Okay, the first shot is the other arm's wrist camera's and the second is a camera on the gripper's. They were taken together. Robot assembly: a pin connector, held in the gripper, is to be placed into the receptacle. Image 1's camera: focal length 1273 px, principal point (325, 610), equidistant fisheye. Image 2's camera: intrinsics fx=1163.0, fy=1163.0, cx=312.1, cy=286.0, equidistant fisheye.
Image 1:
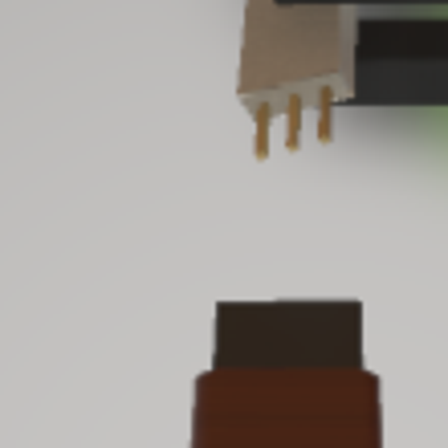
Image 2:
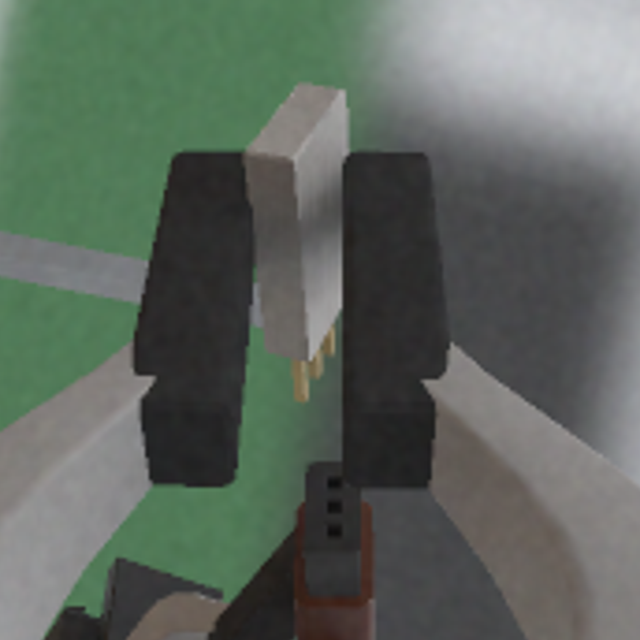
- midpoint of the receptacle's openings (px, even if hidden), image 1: (289, 320)
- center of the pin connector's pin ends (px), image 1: (292, 148)
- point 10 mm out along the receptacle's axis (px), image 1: (291, 238)
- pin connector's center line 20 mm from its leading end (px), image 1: (299, 20)
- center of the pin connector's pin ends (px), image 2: (315, 374)
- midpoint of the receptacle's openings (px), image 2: (332, 506)
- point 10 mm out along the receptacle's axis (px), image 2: (331, 447)
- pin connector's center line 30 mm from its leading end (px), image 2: (296, 124)
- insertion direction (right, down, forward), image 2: [0.03, 0.76, 0.64]
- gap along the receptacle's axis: 21.0 mm
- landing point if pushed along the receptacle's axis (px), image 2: (321, 506)
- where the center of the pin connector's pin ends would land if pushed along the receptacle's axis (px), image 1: (289, 312)

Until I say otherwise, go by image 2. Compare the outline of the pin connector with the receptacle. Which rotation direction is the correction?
Counterclockwise

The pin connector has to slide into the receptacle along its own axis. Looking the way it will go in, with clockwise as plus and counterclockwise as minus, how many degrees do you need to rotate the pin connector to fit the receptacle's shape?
-21°

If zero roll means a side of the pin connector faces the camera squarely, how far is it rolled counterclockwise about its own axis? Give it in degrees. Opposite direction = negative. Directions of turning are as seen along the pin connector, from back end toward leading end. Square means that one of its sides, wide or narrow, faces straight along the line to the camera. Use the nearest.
-25

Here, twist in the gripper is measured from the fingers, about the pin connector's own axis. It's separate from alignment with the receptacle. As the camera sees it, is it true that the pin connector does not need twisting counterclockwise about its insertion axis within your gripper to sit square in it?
No

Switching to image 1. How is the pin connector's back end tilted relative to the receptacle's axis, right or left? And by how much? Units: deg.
right, 1 degree
